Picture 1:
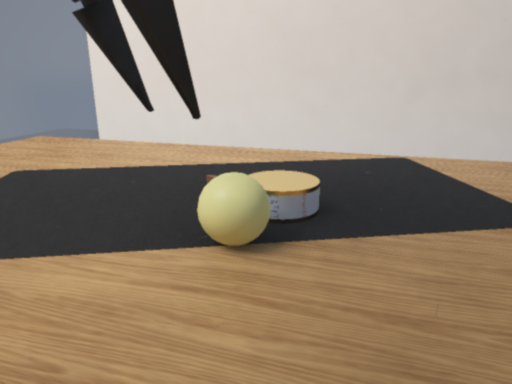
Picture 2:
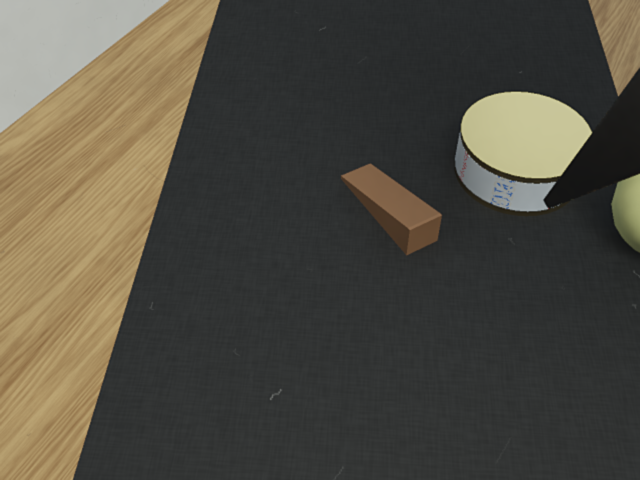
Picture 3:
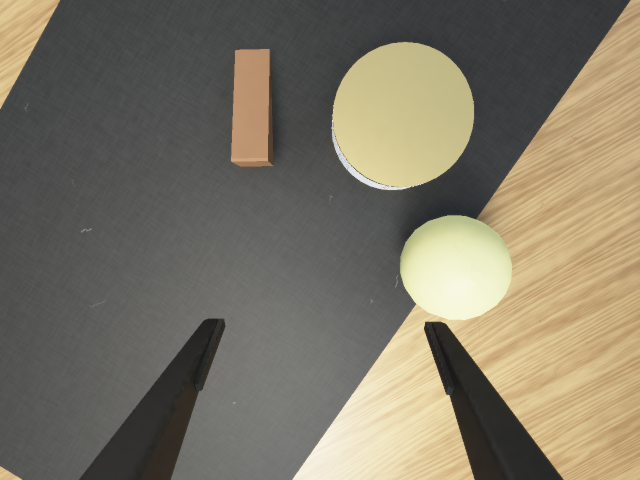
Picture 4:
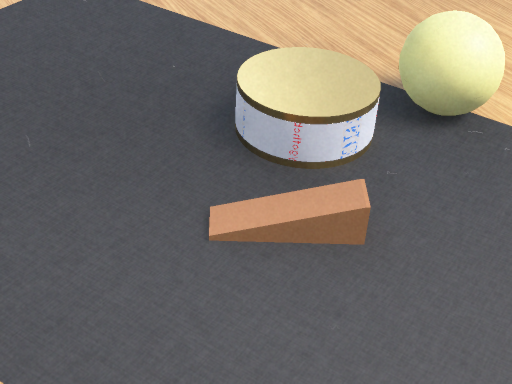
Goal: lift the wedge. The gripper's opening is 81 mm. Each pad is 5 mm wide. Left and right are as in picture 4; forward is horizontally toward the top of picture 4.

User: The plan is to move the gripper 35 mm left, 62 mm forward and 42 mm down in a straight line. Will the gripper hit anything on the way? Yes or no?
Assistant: No
